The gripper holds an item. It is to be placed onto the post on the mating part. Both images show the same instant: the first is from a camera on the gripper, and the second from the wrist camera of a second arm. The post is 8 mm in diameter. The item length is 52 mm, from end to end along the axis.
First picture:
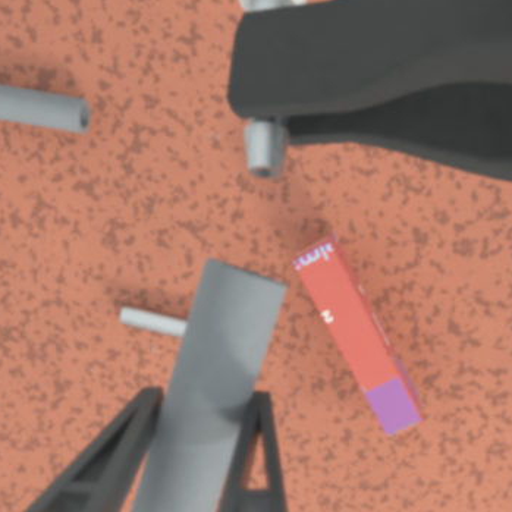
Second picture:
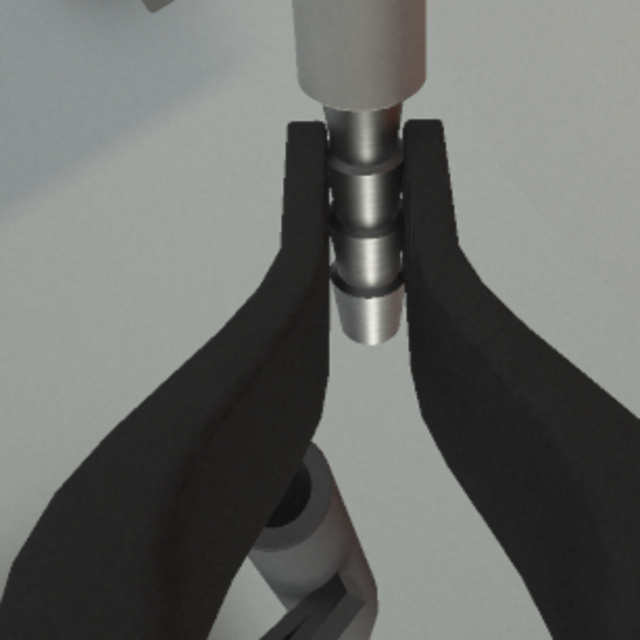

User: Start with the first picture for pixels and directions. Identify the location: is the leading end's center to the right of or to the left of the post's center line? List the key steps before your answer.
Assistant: Leading end at (247, 270), post at (265, 173)
Gap along the axis ≈ 20.2 mm
Pushed straight on, it lands at (253, 142)
Its miss has a component of 13.6 px to the left
Scale that way ≈ 6.14 px/mm
Offset = 13.6 / 6.14 = 2.2 mm
Answer: Left
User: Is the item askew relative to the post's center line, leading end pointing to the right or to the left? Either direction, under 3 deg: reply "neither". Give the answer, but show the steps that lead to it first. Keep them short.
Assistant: Leading end at (247, 270)
30 mm back along its center line: (192, 448)
If it were straight, that would be at (239, 464)
The difference has a component of 49.9 px to the left
At about 6.44 px/mm, that's 49.9 / 6.44 = 7.7 mm
Its rear end leans asin(7.7 / 30) = 15° that way, so its leading end points to the right
Answer: Right
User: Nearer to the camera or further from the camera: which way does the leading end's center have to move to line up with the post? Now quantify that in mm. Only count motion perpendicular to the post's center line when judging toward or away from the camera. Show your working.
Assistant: The first picture: leading end at (247, 270), post at (265, 173)
The second picture: leading end at (274, 487), post at (370, 322)
Let g be the gap along the axis, d the offset away from the first picture's camera, and s the offset to the right in the first picture
s ≈ -2.2 mm
In the first picture it looks 14.5 mm out along the axis: 0.93 g + 0.36 d = 14.5
In the second picture it looks -11.3 mm across the axis (right is positive): 0.86 d + 0.52 s = -11.3
Solving: g = 20.2 mm, d = -11.8 mm
Answer: Further, 11.8 mm
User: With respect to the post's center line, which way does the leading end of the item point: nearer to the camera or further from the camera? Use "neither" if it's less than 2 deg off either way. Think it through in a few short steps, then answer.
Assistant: If it were straight, the item would be seen about 76° from end-on
It's seen about 92° from end-on
Its rear end leans 92 - 76 = 16° further from the camera, so its leading end points nearer to the camera
Answer: Nearer
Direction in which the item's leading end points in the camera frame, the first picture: [0.33, -0.93, -0.18]
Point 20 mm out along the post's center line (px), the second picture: (375, 452)
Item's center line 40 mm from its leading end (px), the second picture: (323, 576)
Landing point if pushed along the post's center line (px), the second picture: (260, 356)
